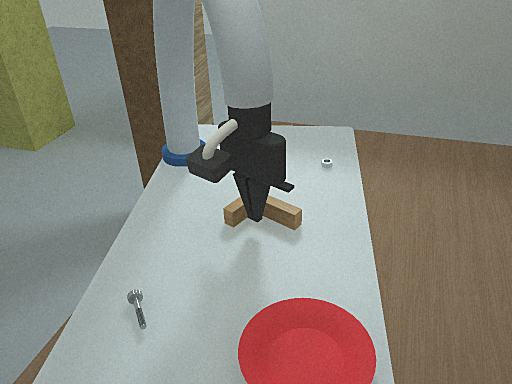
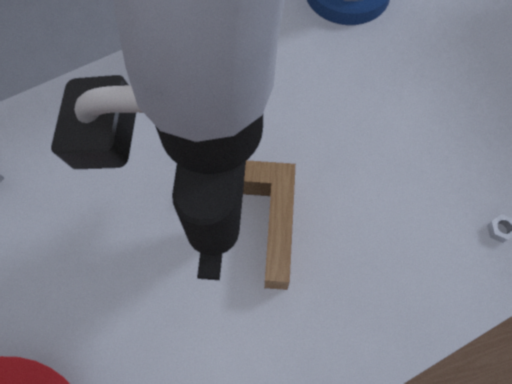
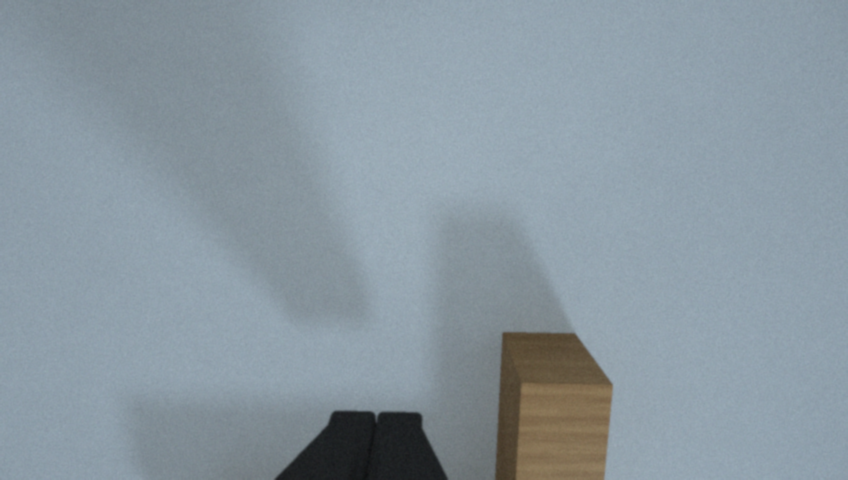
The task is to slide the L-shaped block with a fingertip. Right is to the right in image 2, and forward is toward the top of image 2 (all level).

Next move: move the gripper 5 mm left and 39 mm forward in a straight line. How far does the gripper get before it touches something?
About 20 mm
